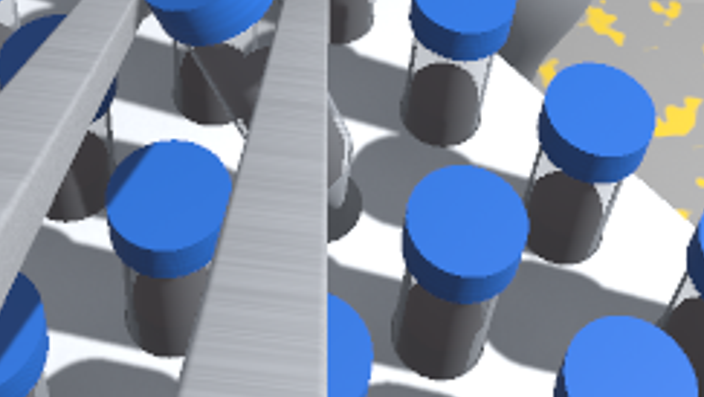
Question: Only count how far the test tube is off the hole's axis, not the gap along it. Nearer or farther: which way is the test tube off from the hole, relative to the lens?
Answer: Nearer
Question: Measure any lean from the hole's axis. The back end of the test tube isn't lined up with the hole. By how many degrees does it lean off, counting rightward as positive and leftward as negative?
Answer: -21°
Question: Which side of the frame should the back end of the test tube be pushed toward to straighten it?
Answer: Right
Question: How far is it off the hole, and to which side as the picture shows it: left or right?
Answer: 2.4 mm to the right
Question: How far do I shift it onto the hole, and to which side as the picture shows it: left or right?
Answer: 2.4 mm to the left
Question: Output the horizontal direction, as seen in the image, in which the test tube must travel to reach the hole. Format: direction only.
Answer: left
